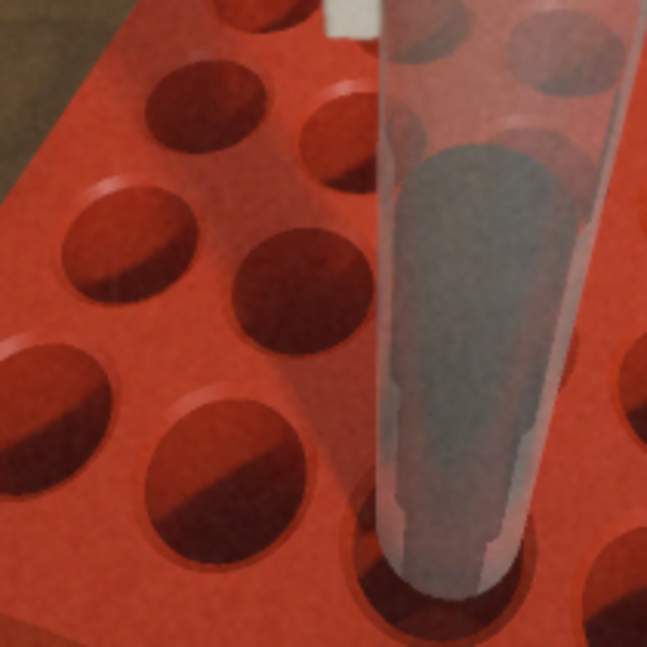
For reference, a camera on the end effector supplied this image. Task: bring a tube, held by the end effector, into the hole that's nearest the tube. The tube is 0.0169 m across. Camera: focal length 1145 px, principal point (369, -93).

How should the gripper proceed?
Swing the tube's upper end 3° to the left and 3° further from the camera, pivoting on its tip. Move the tube 1.3 mm to the left. Then slide it straight in.

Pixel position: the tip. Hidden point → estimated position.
(448, 520)

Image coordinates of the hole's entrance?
(437, 539)

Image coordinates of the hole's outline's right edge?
(524, 540)

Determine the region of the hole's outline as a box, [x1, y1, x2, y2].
[351, 453, 524, 636]

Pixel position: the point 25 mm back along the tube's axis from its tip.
(459, 428)

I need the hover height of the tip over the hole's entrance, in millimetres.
2.8
